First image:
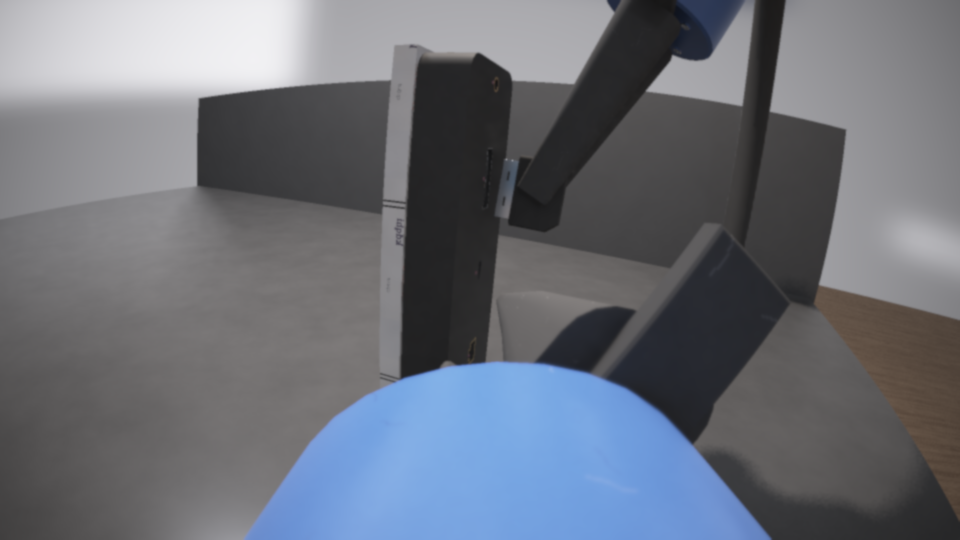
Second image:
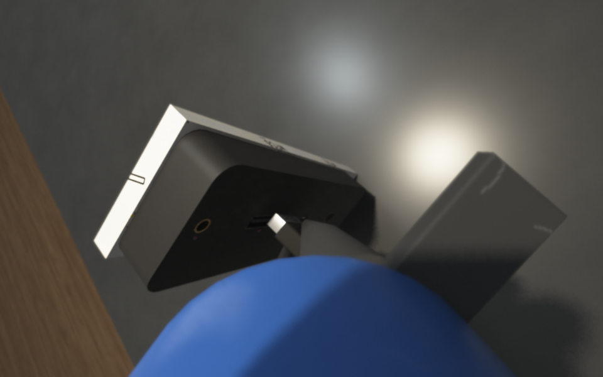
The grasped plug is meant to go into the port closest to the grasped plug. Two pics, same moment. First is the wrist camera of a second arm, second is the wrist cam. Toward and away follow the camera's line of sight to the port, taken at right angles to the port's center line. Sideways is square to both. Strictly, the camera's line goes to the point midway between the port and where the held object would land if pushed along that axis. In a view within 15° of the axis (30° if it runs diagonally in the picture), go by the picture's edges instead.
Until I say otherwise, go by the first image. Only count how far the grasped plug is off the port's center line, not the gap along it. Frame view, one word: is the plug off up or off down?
down
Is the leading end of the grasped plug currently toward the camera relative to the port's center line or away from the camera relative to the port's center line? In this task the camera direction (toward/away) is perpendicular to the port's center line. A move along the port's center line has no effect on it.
Away
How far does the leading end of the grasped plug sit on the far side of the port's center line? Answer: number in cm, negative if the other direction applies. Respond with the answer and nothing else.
0.62
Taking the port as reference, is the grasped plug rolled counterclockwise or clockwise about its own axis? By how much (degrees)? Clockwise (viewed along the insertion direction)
Clockwise, 8°
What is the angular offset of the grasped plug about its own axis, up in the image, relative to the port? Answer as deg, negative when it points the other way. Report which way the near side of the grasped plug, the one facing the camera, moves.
8
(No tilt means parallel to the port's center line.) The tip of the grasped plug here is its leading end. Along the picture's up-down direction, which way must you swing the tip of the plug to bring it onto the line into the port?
Downward
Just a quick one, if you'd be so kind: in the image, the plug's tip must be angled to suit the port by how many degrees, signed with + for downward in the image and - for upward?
+3°
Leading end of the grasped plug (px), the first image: (500, 187)
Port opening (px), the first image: (487, 178)
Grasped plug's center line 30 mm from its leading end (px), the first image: (557, 197)
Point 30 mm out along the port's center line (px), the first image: (545, 185)
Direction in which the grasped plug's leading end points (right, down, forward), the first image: [-0.94, -0.21, 0.27]
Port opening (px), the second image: (265, 221)
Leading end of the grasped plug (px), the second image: (282, 219)
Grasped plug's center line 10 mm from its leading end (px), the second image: (294, 231)
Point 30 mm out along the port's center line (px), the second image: (302, 259)
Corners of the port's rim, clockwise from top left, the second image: (253, 216), (283, 215), (275, 225), (245, 228)
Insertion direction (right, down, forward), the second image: [-0.69, -0.62, 0.38]
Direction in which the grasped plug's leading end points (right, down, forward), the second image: [-0.71, -0.62, 0.34]
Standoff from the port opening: 0.58 cm
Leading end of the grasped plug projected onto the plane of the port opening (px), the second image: (275, 213)
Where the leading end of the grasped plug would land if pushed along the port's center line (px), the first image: (490, 186)
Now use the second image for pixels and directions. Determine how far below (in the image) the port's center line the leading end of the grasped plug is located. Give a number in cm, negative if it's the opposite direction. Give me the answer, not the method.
-0.71
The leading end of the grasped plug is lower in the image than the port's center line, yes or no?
No
